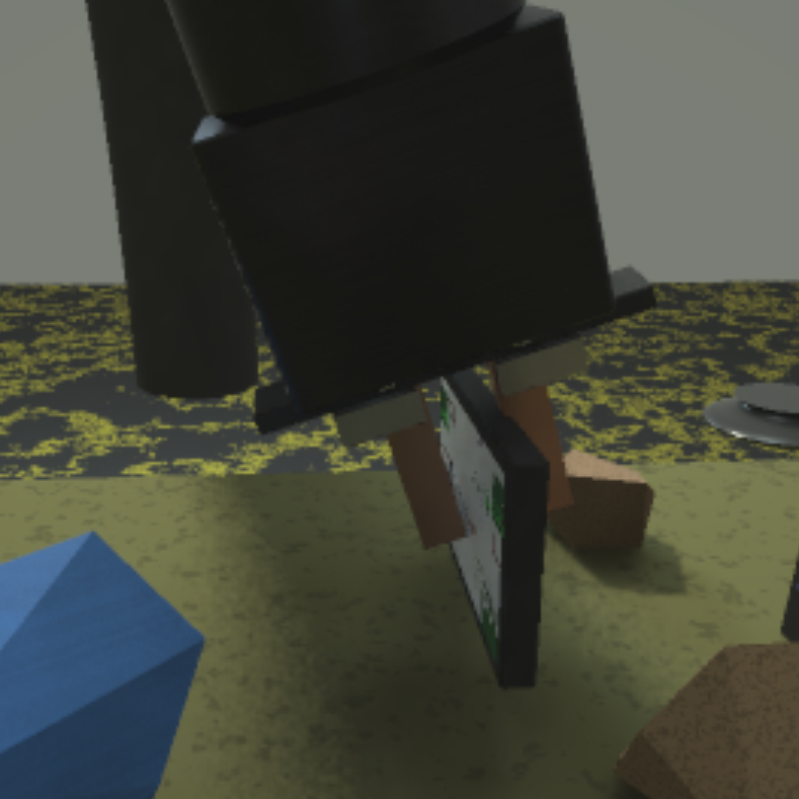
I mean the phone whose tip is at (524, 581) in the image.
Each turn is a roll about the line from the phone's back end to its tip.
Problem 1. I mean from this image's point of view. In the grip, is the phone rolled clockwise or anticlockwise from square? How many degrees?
17.7 degrees clockwise
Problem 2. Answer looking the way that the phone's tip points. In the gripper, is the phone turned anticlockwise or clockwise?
anticlockwise
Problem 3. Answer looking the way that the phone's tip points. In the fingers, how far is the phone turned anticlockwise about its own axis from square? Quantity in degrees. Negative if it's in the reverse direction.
17.7
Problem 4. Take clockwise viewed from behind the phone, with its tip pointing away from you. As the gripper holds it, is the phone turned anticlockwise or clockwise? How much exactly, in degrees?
17.7 degrees anticlockwise
